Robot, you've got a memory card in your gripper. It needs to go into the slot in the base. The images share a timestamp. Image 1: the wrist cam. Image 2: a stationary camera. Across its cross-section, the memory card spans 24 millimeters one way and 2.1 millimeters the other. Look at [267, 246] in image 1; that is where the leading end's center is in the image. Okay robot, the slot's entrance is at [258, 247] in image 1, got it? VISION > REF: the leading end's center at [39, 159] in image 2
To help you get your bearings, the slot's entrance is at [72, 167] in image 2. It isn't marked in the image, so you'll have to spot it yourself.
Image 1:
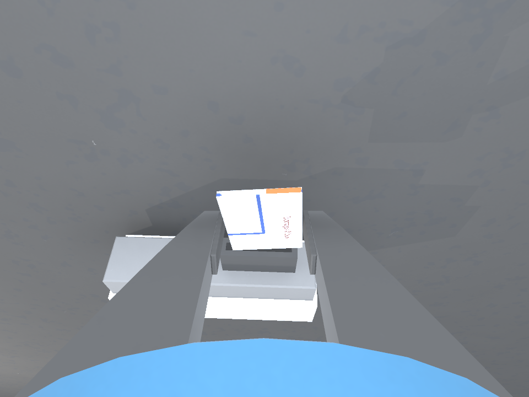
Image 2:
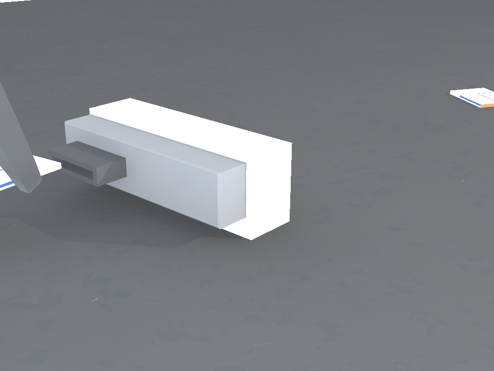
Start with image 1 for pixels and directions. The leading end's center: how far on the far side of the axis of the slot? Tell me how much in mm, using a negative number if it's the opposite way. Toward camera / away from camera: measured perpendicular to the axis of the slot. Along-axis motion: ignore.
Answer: -5.6
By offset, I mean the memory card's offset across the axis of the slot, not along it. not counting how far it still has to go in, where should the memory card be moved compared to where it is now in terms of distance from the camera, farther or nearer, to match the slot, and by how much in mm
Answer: farther, 5.6 mm
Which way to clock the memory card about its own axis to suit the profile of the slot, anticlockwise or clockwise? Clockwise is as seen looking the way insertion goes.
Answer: clockwise
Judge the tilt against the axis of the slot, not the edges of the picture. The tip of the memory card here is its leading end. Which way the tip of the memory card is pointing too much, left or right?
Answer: It points too much to the right.
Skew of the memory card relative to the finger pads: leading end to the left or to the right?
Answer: right
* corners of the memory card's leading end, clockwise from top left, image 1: [233, 245], [301, 242], [302, 247], [232, 250]
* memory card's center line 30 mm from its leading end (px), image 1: [259, 196]
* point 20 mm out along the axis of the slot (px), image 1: [258, 219]
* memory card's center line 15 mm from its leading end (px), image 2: [5, 171]
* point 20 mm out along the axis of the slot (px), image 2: [25, 182]
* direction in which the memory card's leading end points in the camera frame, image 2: [0.59, -0.30, 0.75]
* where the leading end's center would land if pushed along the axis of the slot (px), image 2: [65, 151]
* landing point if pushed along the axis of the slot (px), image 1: [267, 260]
